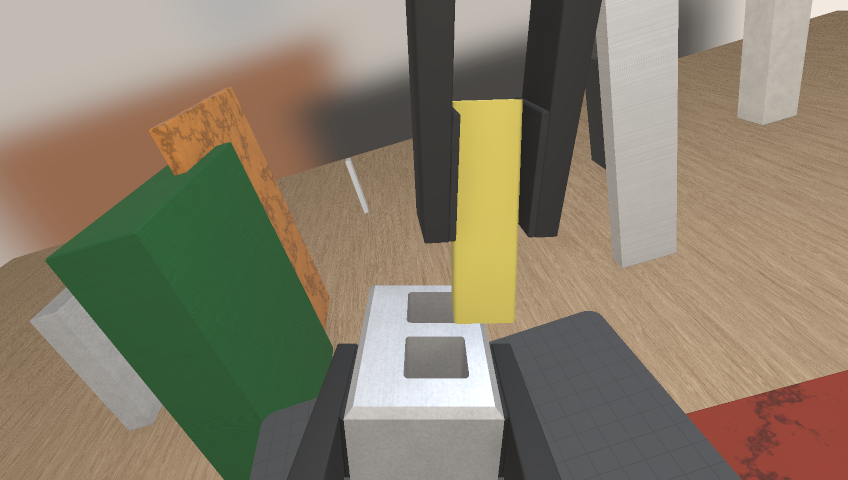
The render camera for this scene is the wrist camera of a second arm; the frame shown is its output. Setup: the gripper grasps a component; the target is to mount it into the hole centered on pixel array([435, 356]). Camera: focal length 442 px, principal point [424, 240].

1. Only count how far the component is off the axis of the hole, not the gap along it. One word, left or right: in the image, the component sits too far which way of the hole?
right
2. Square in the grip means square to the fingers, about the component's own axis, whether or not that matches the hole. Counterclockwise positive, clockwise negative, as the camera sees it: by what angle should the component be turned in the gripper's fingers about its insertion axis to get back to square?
8°
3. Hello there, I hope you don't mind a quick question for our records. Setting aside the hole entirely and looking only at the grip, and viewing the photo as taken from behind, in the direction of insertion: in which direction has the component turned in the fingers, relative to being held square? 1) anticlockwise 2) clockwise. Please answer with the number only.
2
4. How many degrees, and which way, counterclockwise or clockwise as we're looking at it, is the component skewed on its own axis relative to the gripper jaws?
8 degrees clockwise
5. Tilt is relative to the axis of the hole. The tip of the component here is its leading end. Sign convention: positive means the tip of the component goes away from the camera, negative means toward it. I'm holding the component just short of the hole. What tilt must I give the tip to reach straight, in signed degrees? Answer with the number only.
8
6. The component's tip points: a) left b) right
b
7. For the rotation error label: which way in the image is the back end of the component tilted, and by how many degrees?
Left, 3°
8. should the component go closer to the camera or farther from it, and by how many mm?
closer to the camera, 11.0 mm
